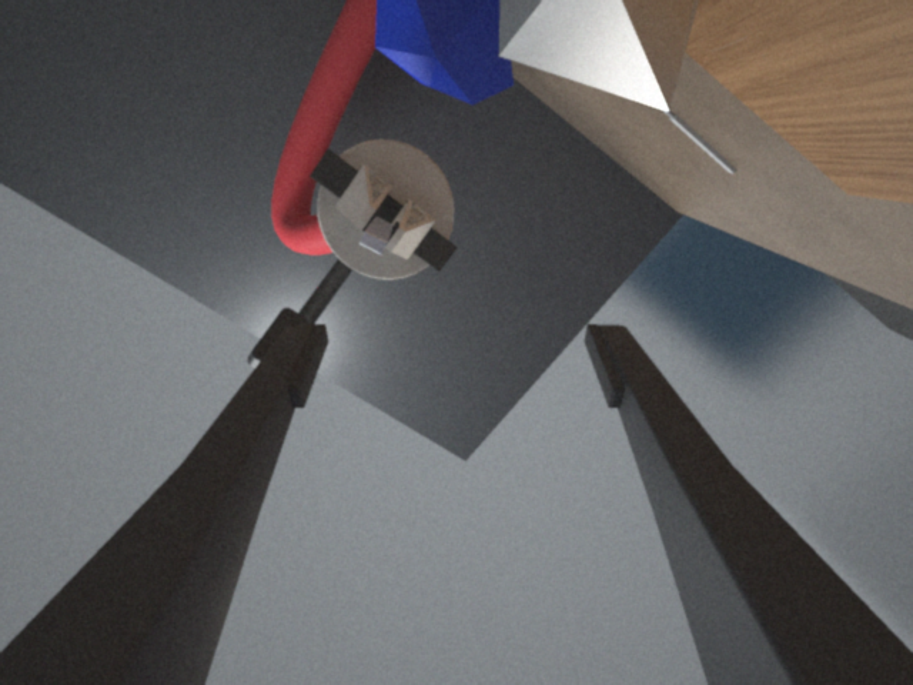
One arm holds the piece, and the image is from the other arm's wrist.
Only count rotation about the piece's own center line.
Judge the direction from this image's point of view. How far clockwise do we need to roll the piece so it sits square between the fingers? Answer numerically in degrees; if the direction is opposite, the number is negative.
9

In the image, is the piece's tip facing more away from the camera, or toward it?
toward
